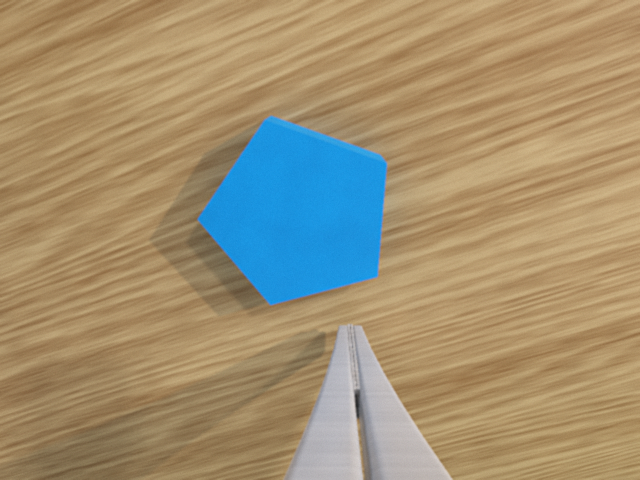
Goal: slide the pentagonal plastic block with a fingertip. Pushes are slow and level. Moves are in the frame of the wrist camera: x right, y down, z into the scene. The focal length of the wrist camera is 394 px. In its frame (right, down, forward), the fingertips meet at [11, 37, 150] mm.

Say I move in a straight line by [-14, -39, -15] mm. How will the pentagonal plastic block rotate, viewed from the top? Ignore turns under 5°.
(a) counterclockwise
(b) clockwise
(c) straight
c

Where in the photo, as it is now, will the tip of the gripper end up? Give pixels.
[311, 234]

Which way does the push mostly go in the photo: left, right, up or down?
up

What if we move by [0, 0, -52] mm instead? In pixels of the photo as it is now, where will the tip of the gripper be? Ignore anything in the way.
[365, 388]

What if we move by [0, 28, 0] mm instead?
[349, 410]
